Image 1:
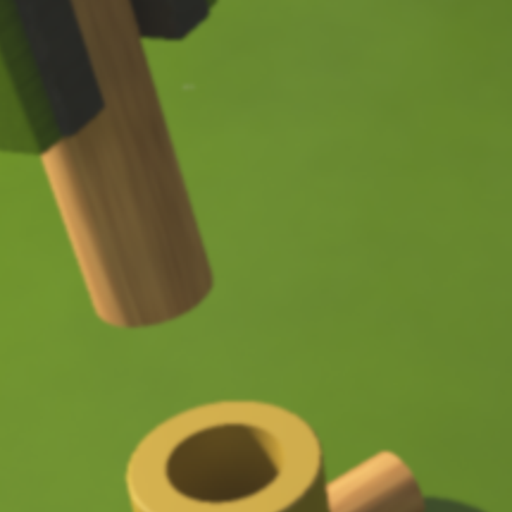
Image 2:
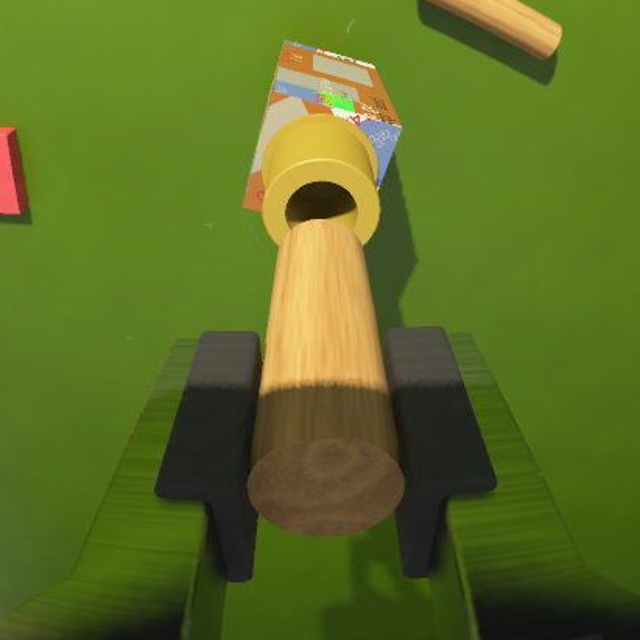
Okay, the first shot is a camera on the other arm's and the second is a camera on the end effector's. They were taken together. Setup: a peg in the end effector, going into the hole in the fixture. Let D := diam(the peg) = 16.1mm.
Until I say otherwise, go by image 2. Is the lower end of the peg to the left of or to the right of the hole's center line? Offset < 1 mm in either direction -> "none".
none

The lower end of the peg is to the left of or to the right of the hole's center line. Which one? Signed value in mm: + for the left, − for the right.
0.5
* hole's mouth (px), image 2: (321, 213)
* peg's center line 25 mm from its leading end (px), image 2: (322, 333)
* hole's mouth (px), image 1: (225, 462)
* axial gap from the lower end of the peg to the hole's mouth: 29.0 mm
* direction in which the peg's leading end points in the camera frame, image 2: [0.00, -0.40, 0.91]
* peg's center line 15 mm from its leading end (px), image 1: (123, 196)
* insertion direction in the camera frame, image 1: [0.02, 0.76, 0.65]
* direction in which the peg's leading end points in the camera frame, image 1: [0.14, 0.78, 0.60]
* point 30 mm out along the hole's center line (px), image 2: (324, 289)
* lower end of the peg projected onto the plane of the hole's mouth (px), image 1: (186, 454)

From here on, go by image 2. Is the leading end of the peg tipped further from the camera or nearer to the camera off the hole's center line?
further

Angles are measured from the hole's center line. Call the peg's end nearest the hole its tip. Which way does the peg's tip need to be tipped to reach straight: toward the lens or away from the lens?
Toward the lens, by 8°.
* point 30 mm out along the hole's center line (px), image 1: (195, 293)
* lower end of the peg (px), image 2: (320, 259)
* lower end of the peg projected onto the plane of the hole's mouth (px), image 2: (318, 190)
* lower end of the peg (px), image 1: (154, 292)

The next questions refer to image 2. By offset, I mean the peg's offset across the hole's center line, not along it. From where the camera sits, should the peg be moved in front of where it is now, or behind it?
behind
